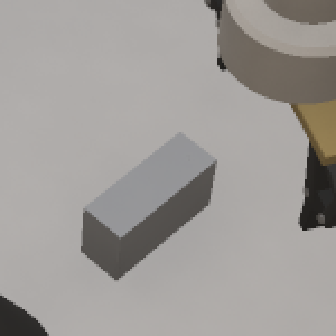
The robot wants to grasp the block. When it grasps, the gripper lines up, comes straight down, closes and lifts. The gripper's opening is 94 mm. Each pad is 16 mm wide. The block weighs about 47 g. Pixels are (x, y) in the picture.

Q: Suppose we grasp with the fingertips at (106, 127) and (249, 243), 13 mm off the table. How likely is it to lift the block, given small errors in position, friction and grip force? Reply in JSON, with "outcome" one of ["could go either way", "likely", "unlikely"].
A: {"outcome": "likely"}
